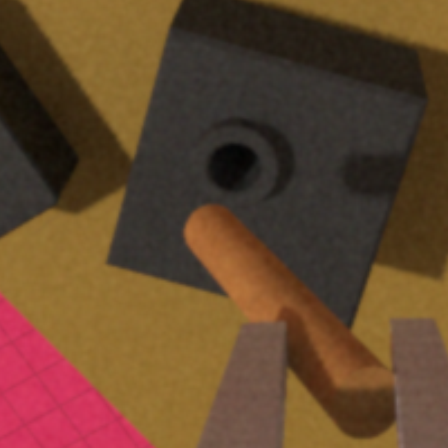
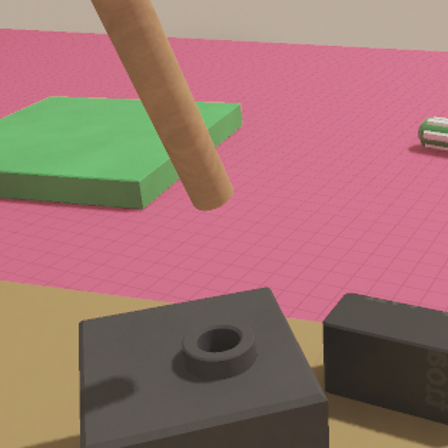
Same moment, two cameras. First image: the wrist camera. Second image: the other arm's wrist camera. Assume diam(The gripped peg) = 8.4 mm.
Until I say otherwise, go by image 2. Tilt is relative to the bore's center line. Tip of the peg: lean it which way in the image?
Left
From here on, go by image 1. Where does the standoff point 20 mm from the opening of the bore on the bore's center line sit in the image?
[226, 211]
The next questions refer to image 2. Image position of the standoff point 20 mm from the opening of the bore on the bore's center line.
[208, 257]
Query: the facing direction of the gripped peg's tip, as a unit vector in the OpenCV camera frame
[0.27, 0.70, 0.66]
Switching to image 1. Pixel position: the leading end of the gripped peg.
[211, 230]
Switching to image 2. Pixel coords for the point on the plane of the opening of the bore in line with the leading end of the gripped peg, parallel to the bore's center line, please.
[228, 341]
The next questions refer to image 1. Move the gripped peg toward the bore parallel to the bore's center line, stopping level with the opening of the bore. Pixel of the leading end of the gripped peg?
[227, 155]
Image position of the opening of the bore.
[234, 168]
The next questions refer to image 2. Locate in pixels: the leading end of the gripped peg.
[213, 196]
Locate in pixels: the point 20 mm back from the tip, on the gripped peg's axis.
[172, 110]
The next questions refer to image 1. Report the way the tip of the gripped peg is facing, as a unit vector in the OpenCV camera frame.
[-0.32, -0.18, 0.93]
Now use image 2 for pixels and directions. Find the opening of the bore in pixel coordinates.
[218, 338]
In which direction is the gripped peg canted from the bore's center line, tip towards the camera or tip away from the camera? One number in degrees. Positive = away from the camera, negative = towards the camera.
+13.8
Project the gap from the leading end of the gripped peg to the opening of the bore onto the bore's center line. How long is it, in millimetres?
34 mm
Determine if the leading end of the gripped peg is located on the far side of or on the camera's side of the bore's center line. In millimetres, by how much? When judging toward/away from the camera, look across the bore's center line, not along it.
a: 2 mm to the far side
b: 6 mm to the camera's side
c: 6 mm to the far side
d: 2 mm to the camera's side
d
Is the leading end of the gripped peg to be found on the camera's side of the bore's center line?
Yes
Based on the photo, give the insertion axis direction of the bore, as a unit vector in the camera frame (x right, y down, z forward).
[0.04, 0.89, 0.46]
